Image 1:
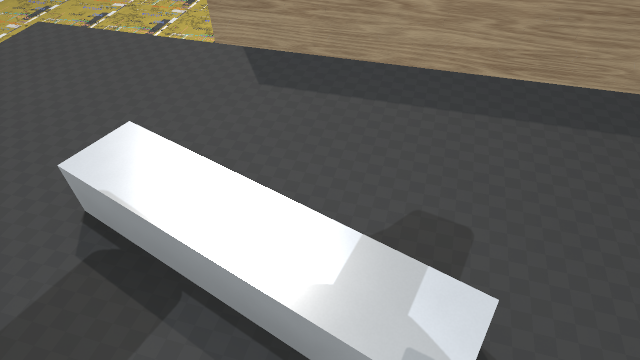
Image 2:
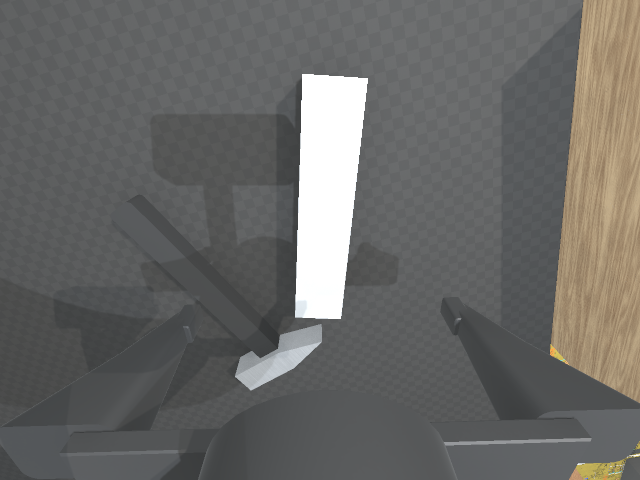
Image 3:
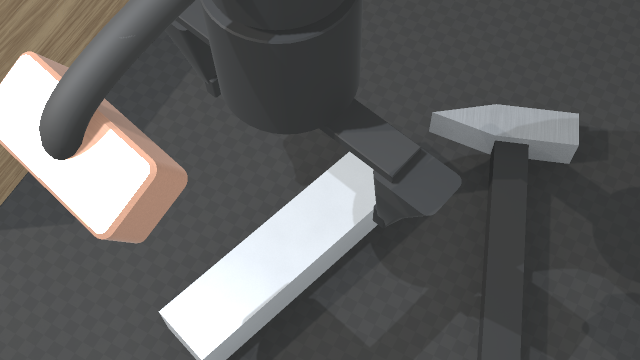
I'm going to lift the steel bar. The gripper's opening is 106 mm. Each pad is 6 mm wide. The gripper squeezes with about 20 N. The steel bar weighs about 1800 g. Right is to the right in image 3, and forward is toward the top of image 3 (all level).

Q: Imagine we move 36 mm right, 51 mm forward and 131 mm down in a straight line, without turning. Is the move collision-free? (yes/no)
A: yes
